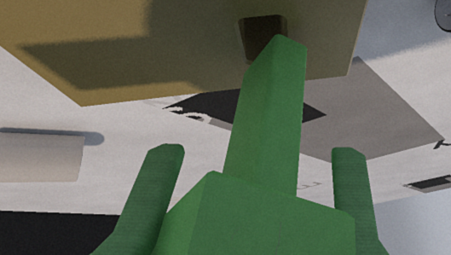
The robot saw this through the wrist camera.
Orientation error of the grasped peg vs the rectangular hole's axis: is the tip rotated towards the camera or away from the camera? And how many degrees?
14° away
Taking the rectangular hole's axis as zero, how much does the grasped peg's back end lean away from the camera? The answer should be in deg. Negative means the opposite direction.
-14
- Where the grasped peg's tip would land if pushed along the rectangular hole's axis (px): (272, 50)
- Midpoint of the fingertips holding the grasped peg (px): (257, 151)
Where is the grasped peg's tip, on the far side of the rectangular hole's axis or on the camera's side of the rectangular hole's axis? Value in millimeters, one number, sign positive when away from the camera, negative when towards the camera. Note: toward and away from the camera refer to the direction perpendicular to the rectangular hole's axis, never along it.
4.0
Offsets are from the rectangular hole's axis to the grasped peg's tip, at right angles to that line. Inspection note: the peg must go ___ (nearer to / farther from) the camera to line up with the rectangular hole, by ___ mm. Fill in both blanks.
Nearer to, 4.0 mm
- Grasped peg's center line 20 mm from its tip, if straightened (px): (283, 145)
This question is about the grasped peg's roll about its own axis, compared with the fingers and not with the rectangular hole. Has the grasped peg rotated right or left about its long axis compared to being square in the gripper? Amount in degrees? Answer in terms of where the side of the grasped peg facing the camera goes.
31° right
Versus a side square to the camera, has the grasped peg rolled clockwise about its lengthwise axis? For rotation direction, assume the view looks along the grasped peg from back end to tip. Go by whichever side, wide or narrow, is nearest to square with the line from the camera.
Yes
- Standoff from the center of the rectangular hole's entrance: 3.4 mm
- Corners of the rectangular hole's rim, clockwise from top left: (236, 20), (283, 15), (285, 60), (247, 64)
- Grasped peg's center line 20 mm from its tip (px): (262, 137)
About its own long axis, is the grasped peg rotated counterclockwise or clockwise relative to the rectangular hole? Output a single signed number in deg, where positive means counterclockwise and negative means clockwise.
-31
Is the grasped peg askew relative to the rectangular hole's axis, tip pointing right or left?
Right
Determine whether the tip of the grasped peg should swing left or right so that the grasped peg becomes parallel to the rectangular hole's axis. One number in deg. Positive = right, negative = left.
-12
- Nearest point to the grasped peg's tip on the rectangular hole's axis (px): (264, 55)
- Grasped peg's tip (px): (274, 62)
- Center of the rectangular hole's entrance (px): (263, 42)
